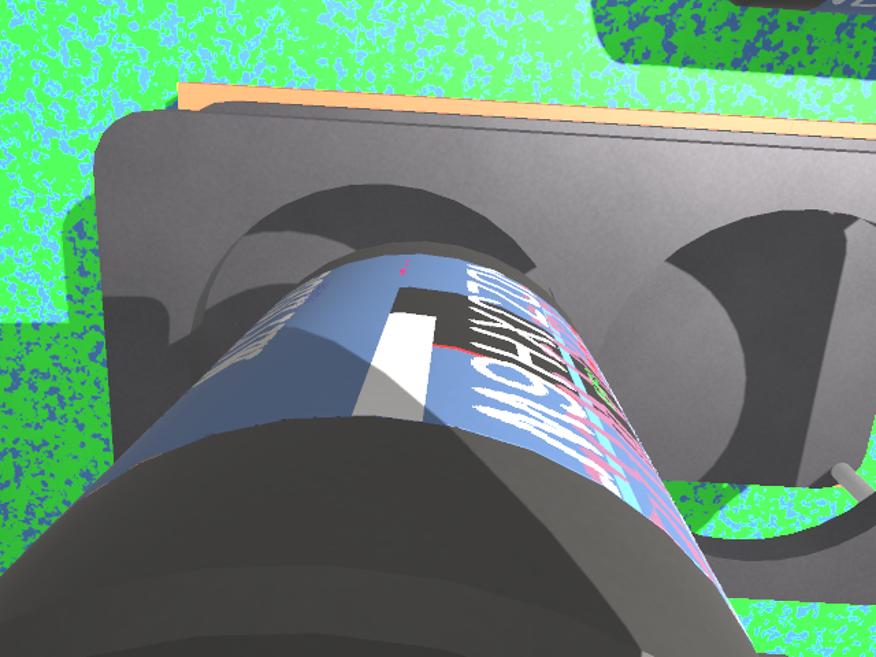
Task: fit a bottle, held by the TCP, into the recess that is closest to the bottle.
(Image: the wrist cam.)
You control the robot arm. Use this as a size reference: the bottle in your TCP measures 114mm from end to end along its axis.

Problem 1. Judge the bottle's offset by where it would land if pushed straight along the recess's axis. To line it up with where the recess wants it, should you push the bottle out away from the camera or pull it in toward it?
Pull in

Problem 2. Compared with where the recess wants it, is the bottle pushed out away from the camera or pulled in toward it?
Pushed out
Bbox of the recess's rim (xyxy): [189, 184, 568, 540]
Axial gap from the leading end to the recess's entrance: 12.2 mm

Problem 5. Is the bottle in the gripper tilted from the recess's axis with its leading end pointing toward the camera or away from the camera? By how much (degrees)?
Away, 3°

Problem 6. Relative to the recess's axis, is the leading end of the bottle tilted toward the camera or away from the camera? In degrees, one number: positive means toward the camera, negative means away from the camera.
-3
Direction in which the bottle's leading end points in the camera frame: [0.03, -0.26, 0.97]
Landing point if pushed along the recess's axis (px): (420, 392)

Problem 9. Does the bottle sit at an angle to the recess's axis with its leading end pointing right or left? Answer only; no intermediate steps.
Right

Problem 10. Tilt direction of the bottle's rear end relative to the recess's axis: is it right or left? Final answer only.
Left
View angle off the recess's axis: 21°
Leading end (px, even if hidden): (418, 418)
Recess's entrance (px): (378, 375)
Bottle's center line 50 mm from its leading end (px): (396, 575)
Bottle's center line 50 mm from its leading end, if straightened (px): (406, 595)
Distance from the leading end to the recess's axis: 8.5 mm
